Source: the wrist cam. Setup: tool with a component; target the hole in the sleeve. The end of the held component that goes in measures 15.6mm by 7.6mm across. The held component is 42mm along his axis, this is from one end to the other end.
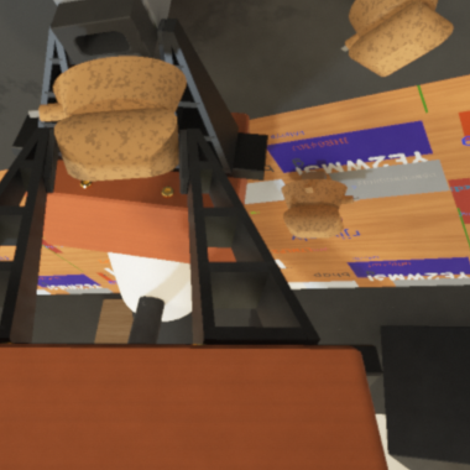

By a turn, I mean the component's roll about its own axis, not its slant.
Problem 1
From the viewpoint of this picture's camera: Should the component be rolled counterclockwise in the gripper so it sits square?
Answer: No
